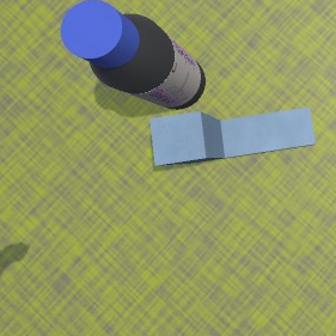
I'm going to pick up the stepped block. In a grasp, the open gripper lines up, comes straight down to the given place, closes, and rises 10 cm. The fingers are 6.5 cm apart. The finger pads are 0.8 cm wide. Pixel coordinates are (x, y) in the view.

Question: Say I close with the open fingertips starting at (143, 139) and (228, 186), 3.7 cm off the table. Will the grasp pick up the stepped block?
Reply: No
